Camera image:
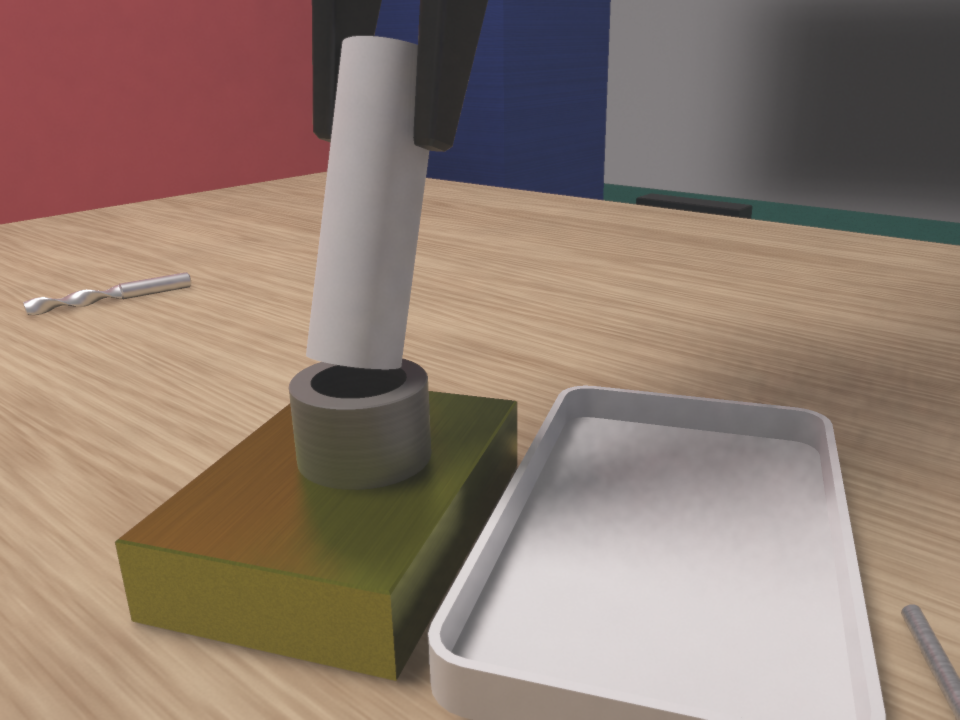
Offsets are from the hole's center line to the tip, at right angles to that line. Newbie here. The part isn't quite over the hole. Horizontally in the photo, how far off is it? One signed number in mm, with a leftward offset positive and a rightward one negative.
+0.9 mm

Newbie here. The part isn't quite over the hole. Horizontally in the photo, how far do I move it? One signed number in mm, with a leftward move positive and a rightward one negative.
-0.9 mm

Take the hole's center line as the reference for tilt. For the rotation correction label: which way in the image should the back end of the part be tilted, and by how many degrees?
Left, 11°

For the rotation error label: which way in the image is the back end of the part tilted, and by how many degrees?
Right, 11°

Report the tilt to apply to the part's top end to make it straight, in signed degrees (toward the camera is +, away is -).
+14°

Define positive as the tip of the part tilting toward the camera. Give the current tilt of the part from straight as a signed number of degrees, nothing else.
14
